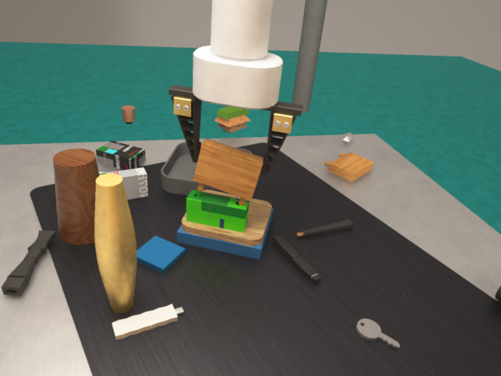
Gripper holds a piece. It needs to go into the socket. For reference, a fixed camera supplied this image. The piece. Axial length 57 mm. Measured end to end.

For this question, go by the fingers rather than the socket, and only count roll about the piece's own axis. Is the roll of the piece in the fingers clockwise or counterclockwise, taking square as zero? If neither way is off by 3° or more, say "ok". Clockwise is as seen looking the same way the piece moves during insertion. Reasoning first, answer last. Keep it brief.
Across its leading end, its midline runs from (197, 188) to (244, 205)
Square in the fingers, that would run from (197, 188) to (244, 205)
So it's rolled about 0°
=> ok
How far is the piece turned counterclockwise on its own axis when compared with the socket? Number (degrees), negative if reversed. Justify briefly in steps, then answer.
Across its leading end, its midline runs from (197, 188) to (244, 205)
Matched to the socket, that would run from (197, 188) to (244, 205)
So it's rolled about 0°
=> 0
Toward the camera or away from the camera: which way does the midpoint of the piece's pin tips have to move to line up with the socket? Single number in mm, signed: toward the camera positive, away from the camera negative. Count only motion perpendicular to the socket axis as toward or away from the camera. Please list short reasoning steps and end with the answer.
Leading end at (220, 197), socket at (218, 199)
Gap along the axis ≈ 5.8 mm
Pushed straight in, it lands at (220, 201)
Its miss has a component of 2.1 px toward the camera
Scale that way ≈ 0.51 px/mm
Offset = 2.1 / 0.51 = 4.1 mm
=> -4.1
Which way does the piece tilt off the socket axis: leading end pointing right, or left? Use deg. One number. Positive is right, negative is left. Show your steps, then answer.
Leading end at (220, 197)
50 mm back along its center line: (232, 156)
If it were straight, that would be at (223, 155)
The difference has a component of 9.1 px right
At about 0.99 px/mm, that's 9.1 / 0.99 = 9.2 mm
Its tail end leans asin(9.2 / 50) = 11° that way, so its leading end points left
=> -11
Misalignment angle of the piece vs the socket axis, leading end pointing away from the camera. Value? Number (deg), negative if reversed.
-2
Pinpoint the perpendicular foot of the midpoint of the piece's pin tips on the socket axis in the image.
(218, 194)
